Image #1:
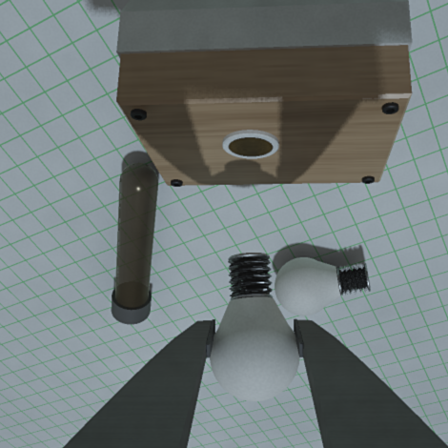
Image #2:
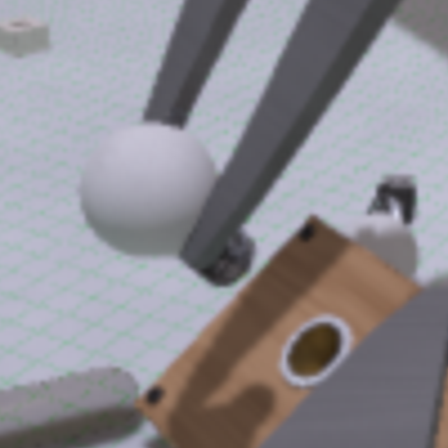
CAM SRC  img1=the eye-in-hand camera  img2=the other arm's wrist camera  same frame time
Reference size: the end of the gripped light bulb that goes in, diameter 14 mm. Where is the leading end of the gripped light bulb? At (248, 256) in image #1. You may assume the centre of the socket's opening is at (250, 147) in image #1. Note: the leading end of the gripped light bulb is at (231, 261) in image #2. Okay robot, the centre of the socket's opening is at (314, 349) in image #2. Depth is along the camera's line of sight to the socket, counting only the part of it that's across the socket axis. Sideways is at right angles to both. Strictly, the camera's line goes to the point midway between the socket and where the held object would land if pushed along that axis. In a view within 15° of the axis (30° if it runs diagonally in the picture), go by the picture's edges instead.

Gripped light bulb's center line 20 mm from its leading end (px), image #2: (180, 216)
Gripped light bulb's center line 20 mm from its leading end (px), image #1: (252, 319)
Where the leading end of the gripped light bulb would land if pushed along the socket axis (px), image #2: (317, 347)
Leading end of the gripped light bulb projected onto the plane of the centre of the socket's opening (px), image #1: (250, 146)
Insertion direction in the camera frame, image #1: [0.01, -0.95, 0.30]
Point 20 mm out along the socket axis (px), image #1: (249, 202)
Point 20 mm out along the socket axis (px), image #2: (272, 307)
